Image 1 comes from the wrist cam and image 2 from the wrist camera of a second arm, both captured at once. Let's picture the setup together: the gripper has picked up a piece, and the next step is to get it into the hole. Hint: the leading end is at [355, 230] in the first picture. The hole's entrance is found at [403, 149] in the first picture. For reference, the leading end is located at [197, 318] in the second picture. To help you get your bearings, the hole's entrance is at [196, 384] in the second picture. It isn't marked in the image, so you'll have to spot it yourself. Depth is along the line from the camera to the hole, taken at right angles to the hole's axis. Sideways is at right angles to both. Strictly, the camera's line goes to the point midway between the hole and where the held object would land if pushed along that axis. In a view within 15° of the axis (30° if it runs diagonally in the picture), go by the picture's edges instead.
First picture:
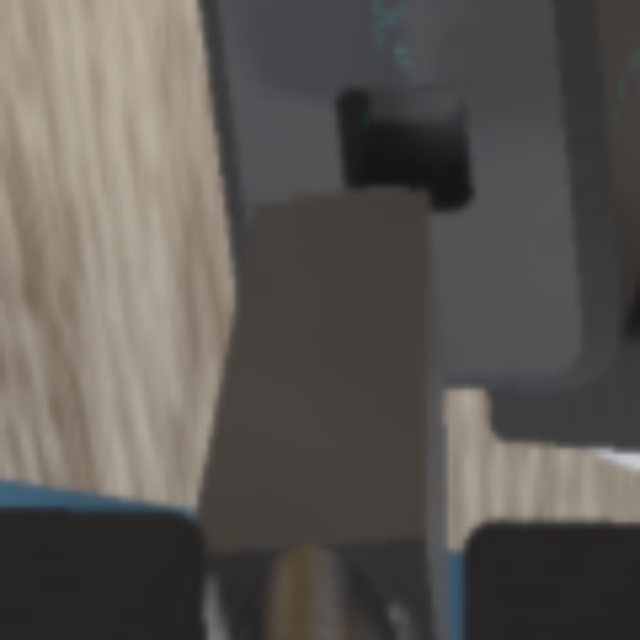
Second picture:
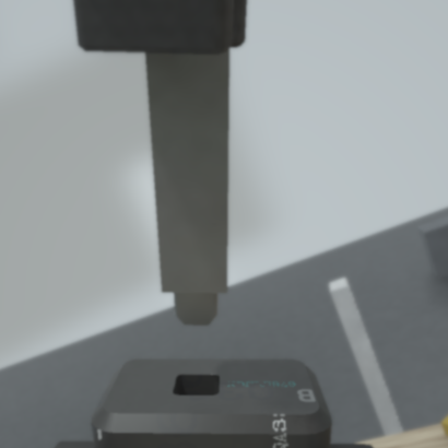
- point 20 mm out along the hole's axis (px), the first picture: [298, 331]
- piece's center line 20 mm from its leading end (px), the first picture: [338, 438]
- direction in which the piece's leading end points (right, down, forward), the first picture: [0.05, -0.23, 0.97]
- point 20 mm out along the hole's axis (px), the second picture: [193, 252]
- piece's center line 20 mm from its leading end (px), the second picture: [193, 179]
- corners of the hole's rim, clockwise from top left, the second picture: [177, 373], [219, 374], [218, 395], [172, 394]
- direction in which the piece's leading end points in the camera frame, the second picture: [0.01, 0.87, 0.49]
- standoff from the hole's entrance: 11 mm
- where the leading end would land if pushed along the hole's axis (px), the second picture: [199, 384]
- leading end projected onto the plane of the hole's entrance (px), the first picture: [406, 143]

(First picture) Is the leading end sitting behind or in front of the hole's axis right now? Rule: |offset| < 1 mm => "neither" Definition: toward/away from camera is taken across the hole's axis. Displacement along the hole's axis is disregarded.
neither

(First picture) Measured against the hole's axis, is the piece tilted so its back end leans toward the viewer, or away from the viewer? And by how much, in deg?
8° toward

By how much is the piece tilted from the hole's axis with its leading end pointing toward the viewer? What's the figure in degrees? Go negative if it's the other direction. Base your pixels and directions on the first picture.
-8

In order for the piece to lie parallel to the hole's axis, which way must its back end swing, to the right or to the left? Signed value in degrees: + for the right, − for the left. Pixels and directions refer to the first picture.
-10

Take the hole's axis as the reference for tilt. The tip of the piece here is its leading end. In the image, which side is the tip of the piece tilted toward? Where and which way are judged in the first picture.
Left
